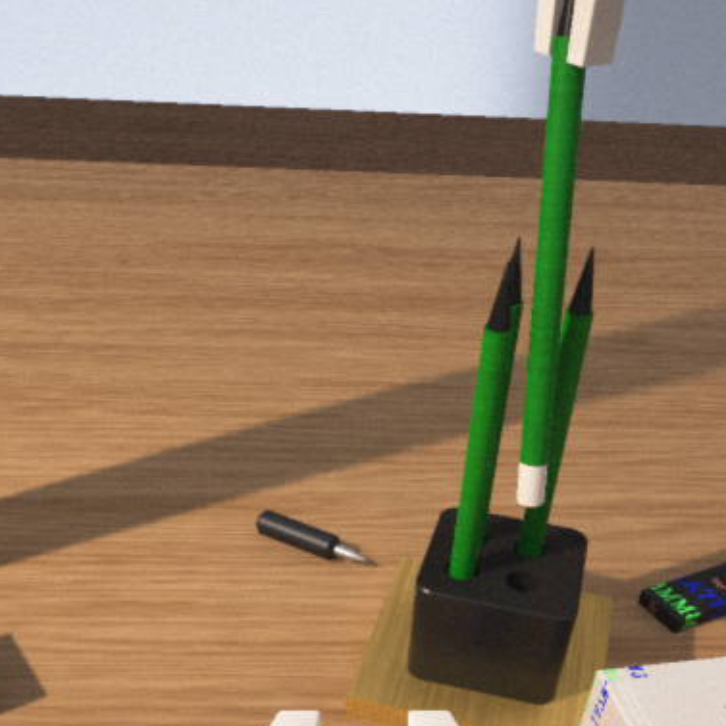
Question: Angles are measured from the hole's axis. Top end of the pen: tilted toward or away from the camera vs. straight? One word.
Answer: away
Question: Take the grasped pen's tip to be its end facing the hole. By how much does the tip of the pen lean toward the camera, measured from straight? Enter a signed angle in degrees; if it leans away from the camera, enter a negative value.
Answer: 8°
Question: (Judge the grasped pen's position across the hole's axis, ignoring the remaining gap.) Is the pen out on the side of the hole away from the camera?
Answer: No
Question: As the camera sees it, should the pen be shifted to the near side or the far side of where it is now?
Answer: the far side
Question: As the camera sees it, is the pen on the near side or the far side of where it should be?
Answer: the near side
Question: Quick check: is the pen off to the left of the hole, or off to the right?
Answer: It's off to the left.
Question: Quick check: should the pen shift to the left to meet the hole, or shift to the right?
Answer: It should shift to the right.
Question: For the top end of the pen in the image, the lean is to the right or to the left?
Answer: left
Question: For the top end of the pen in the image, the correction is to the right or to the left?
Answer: right
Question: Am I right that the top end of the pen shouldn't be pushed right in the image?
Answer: No
